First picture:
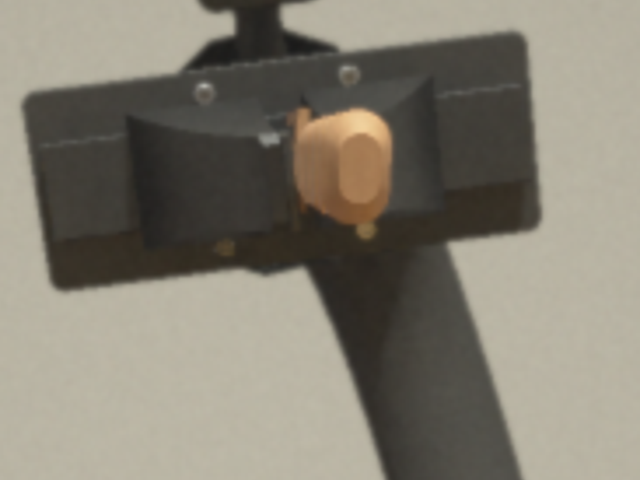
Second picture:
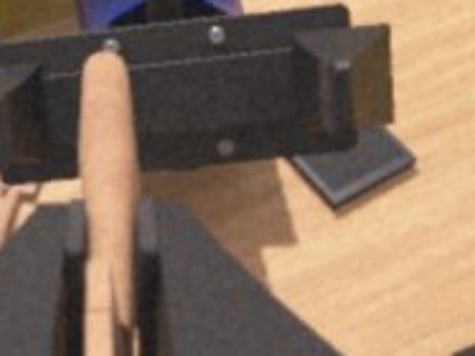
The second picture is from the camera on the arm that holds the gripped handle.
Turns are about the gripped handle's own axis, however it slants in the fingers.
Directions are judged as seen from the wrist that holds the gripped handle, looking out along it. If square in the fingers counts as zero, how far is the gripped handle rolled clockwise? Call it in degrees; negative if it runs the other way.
-9.0
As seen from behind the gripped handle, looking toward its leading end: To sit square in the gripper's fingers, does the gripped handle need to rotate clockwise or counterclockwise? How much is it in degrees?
clockwise, 9.0 degrees
